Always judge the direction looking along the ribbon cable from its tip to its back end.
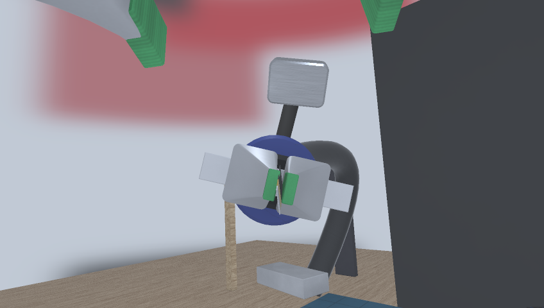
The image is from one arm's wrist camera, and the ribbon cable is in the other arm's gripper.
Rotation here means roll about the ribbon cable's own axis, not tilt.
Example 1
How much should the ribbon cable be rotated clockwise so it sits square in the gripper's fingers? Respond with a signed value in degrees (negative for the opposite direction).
19
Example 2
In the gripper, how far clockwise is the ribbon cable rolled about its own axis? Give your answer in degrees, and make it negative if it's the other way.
-19
